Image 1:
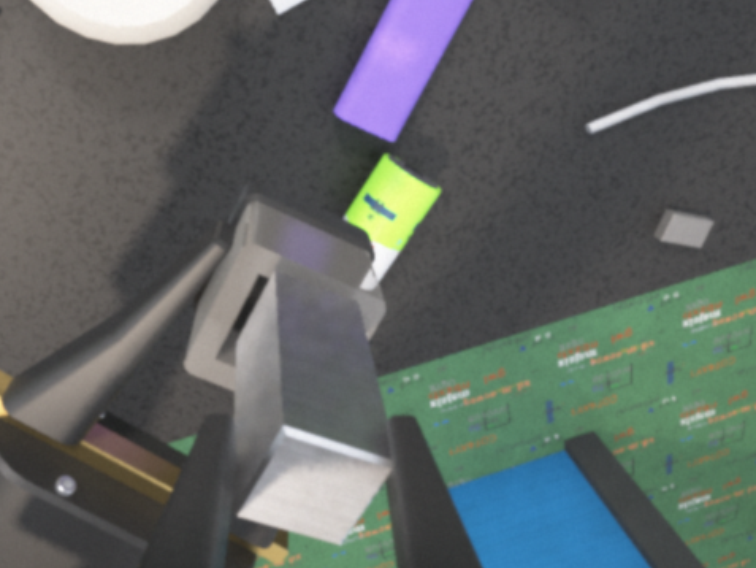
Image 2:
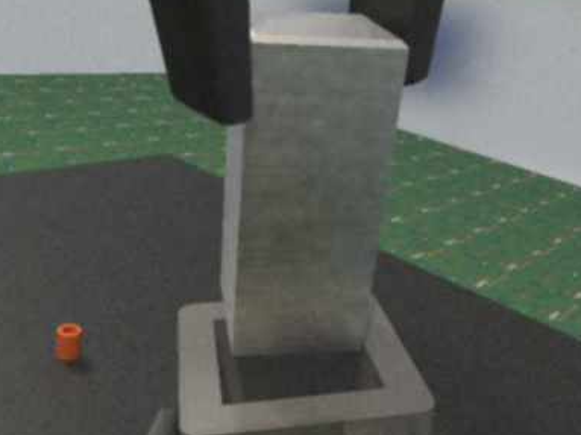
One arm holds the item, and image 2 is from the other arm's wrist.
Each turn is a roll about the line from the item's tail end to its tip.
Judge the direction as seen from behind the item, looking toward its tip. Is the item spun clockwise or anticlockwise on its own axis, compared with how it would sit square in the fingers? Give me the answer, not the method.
Clockwise

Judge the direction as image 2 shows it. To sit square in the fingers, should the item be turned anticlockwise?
Yes
